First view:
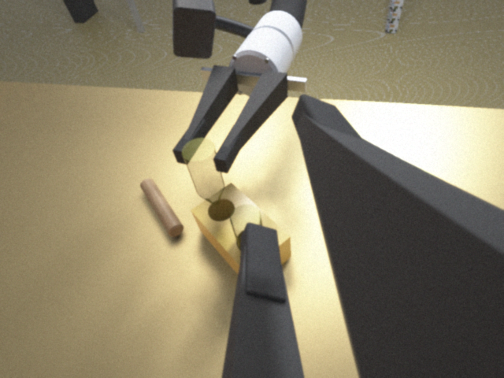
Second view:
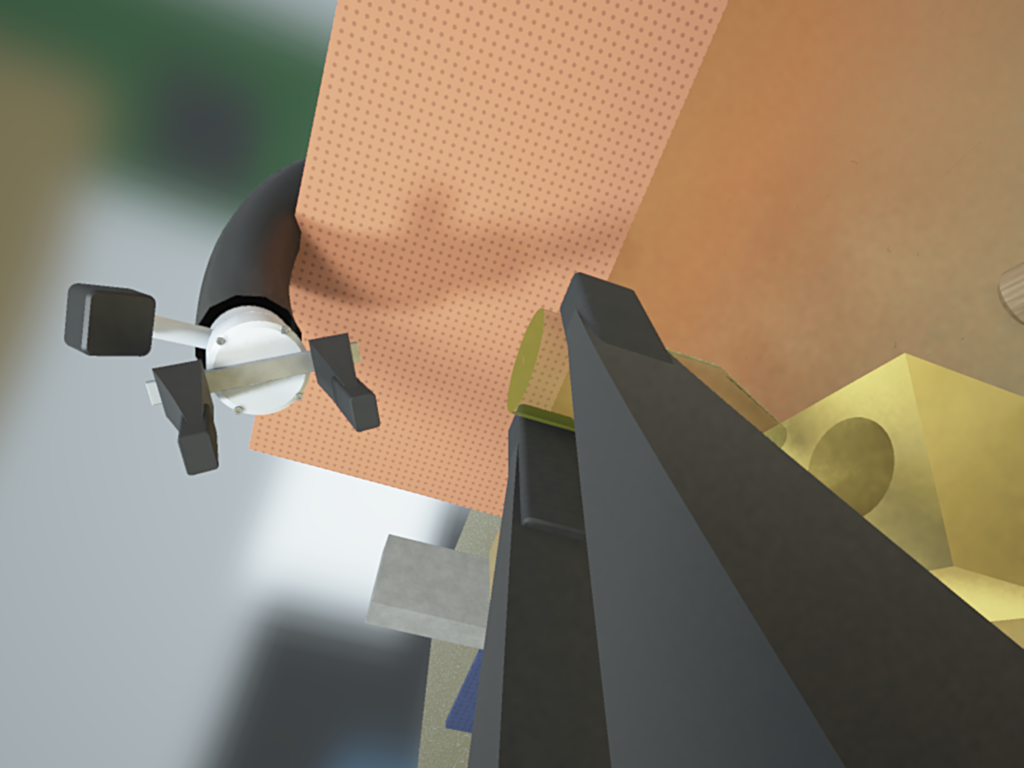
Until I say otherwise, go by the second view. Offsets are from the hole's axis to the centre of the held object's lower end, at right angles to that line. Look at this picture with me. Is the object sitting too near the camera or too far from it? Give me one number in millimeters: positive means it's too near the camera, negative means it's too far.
-4.4 mm

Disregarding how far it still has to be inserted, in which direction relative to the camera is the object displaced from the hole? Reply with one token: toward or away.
away

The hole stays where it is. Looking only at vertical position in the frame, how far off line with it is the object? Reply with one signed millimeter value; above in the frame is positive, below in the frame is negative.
+2.1 mm
